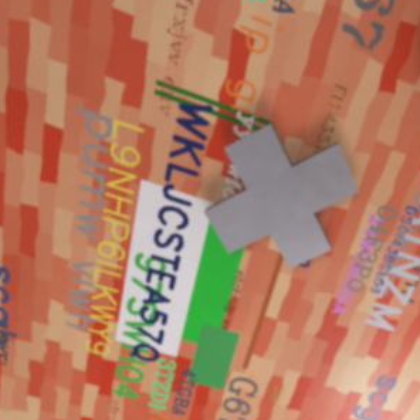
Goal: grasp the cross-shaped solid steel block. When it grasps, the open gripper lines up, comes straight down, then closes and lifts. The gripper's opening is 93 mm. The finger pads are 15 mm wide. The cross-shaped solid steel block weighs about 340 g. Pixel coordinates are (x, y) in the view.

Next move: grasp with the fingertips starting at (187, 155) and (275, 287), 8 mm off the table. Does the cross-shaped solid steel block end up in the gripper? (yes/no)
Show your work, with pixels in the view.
Way in: clear.
The fingers overlap it by 3 mm from their tips.
Width at the pads: 29 mm
Once gripped, the pads press on it head-on.
Weight: about 340 g
Center of mass: (281, 199), 32 mm horizontally from the middle of where it's gripped
The pads can hold that.
Answer: yes
